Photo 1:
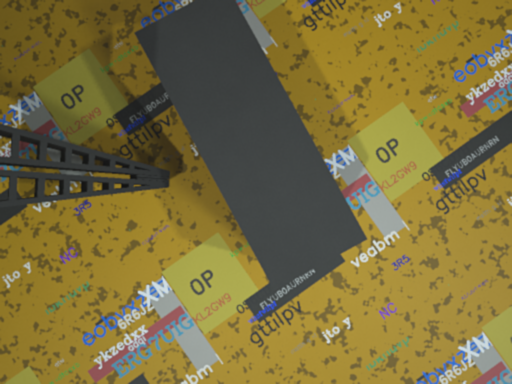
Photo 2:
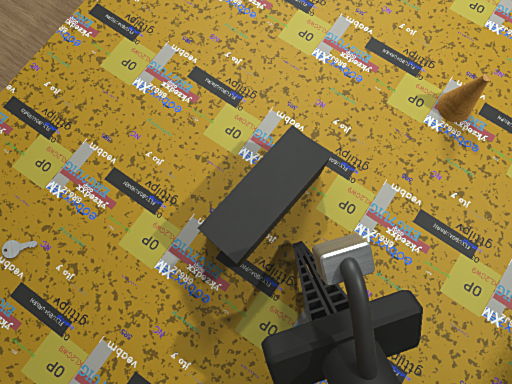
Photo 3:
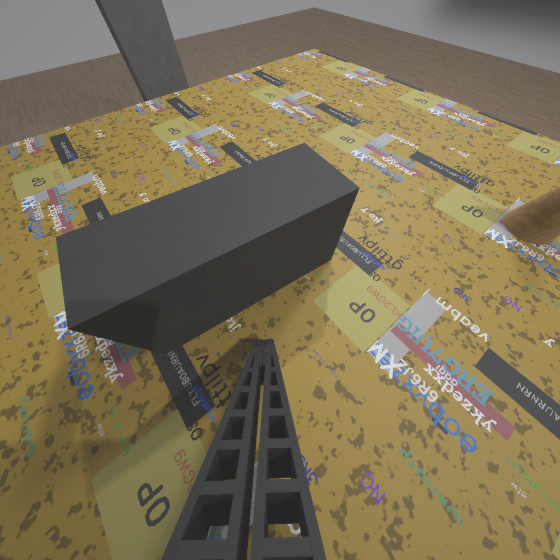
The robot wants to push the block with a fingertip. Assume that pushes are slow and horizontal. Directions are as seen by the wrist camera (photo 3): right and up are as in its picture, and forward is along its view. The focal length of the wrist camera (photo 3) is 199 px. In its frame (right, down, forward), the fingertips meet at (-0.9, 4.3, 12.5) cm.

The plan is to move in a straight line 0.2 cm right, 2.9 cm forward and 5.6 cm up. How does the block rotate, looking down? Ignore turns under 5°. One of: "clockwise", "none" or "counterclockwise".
counterclockwise
